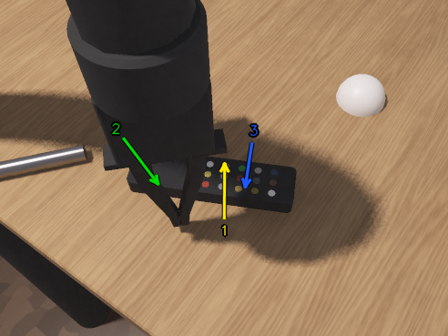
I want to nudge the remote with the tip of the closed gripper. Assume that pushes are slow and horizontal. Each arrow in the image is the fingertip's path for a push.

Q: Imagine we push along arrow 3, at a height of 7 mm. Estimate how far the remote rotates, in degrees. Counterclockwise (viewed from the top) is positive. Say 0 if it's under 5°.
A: -19
